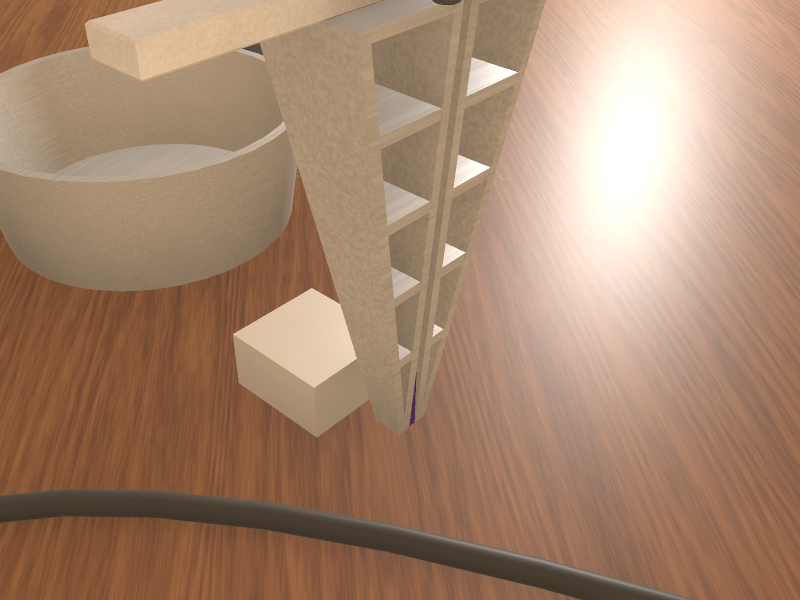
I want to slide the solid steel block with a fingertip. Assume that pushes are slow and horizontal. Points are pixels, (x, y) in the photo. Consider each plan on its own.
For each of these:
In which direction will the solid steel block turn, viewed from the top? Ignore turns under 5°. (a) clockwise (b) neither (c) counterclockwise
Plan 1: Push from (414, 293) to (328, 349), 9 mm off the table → b
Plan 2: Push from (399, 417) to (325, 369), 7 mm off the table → b
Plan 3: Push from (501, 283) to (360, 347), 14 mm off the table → a
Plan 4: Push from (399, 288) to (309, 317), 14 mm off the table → c
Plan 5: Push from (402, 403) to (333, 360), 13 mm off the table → b
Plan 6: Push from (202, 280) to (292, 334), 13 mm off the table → b
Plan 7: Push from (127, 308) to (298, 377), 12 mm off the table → c
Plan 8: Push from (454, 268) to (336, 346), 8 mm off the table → b
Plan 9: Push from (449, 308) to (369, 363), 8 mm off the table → a
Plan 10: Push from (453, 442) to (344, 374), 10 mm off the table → b
